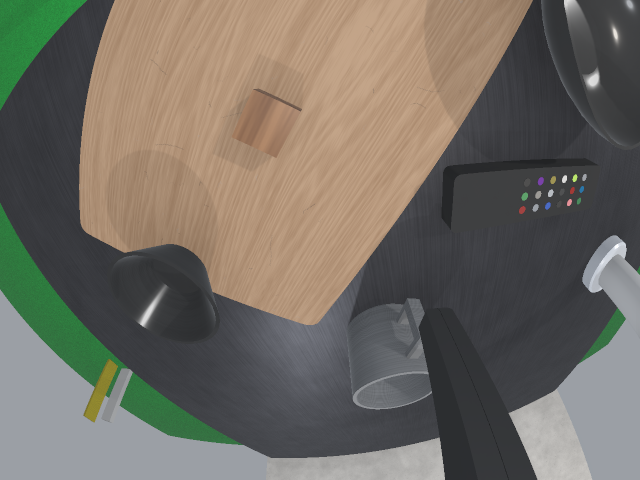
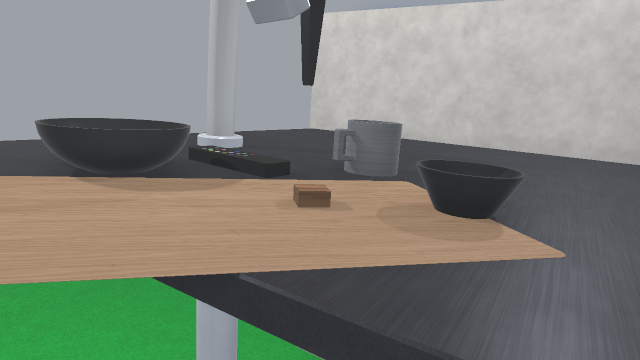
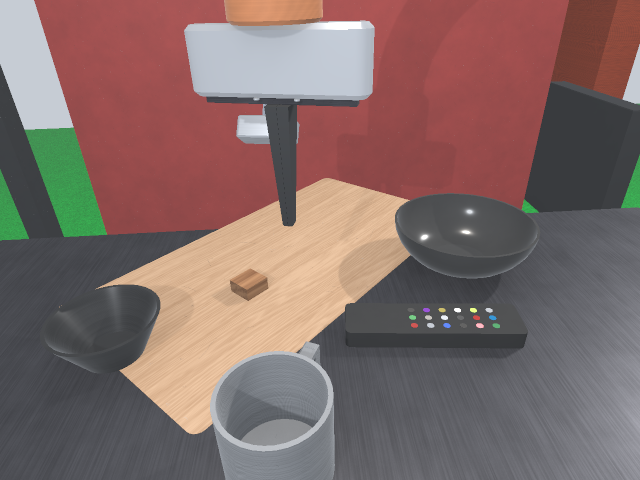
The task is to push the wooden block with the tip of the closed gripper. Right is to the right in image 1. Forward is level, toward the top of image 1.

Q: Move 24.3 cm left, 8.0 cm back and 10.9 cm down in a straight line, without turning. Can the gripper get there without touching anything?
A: No.
